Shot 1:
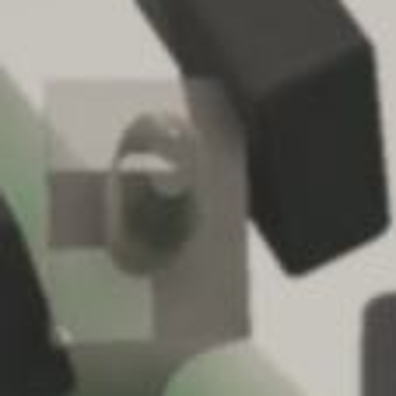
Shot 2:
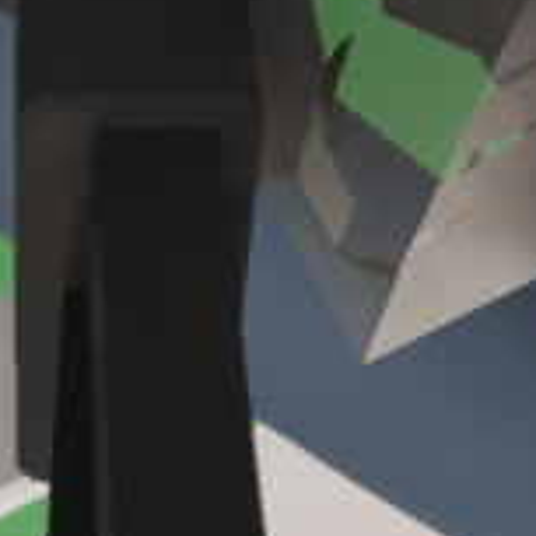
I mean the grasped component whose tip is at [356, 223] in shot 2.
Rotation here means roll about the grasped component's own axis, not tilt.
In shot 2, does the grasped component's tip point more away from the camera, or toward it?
away
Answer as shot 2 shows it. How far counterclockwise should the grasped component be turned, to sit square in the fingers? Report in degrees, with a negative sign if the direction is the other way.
-26
